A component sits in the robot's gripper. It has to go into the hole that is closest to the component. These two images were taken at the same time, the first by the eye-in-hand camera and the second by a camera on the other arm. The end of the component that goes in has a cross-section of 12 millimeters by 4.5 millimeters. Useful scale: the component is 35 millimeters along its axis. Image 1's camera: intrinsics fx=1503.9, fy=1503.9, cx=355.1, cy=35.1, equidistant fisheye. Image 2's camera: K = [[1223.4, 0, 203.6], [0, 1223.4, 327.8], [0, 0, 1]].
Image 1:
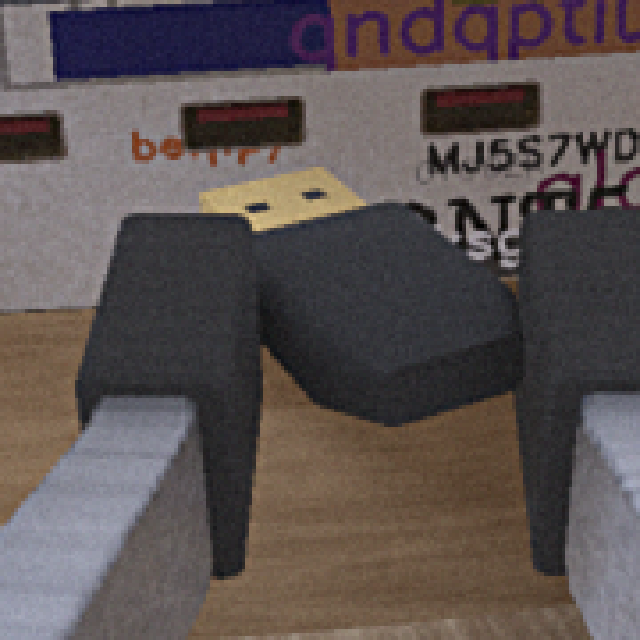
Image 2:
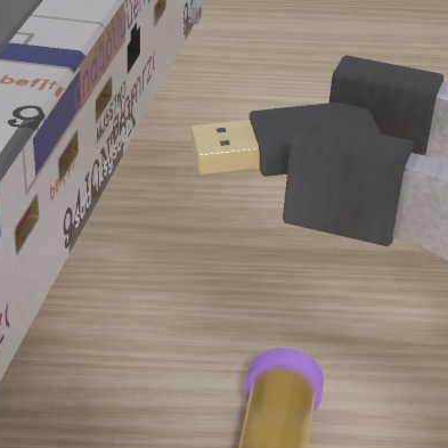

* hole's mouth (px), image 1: x=243, y=124
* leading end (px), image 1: x=262, y=201
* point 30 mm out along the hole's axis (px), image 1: x=258, y=270
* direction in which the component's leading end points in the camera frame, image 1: [-0.43, -0.27, 0.86]
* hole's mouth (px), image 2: x=68, y=156
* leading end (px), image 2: x=194, y=149
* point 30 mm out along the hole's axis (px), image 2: x=215, y=175
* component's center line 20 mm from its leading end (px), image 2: x=296, y=139
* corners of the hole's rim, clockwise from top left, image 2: x=77, y=130, x=77, y=152, x=59, y=182, x=58, y=160
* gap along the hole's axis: 25.5 mm
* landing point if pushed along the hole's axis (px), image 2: x=68, y=134
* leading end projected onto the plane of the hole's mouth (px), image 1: x=249, y=85

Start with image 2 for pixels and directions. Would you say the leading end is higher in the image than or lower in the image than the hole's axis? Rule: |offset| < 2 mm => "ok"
higher

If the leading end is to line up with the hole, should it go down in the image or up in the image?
down

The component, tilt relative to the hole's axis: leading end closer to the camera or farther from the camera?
closer

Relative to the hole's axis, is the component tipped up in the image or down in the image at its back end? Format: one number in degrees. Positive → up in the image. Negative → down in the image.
13.2

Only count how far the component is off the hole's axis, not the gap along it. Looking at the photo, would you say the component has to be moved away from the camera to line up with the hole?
Yes

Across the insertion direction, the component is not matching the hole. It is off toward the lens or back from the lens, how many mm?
Toward the lens, 1.5 mm.
